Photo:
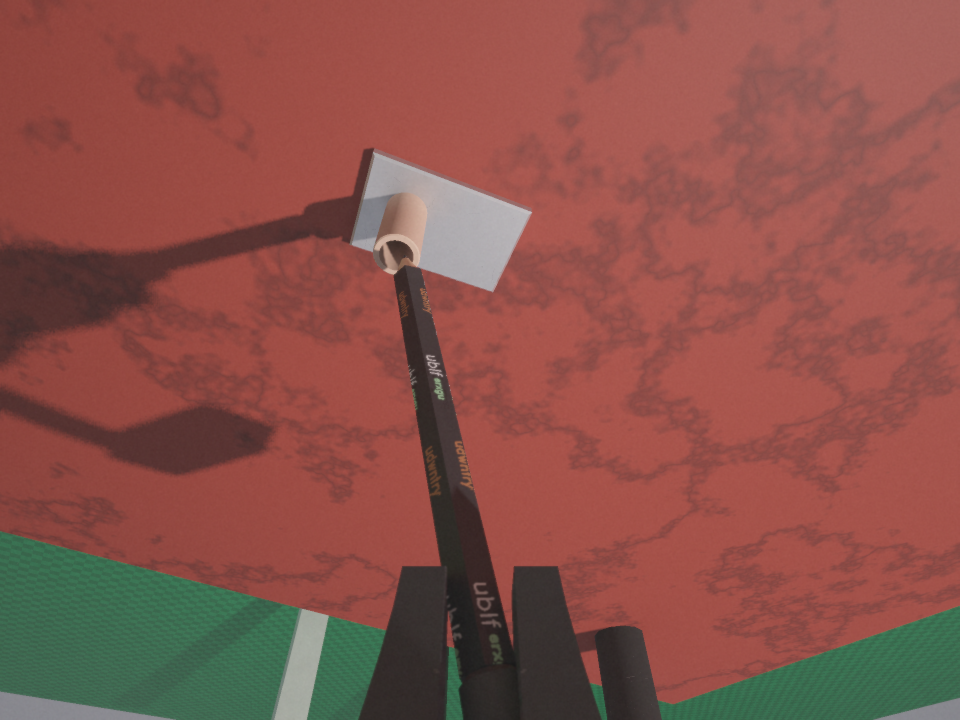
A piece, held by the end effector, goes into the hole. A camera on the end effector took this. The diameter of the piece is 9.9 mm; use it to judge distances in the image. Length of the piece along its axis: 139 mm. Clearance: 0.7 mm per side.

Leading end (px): [404, 256]
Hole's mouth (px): [396, 255]
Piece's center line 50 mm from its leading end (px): [424, 355]
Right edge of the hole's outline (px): [413, 260]
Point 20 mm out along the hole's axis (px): [388, 289]
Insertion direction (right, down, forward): [0.00, -0.66, 0.75]
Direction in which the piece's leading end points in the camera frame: [-0.21, -0.65, 0.73]
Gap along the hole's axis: 1.4 mm
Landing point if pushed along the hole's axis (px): [404, 254]
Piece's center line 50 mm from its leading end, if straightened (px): [383, 357]
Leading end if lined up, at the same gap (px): [395, 258]
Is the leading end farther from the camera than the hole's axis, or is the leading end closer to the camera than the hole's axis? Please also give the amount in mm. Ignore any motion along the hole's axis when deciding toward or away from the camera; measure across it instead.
Closer, 1.3 mm
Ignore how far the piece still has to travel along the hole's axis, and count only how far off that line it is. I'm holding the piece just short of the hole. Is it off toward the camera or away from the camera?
It's off toward the camera.
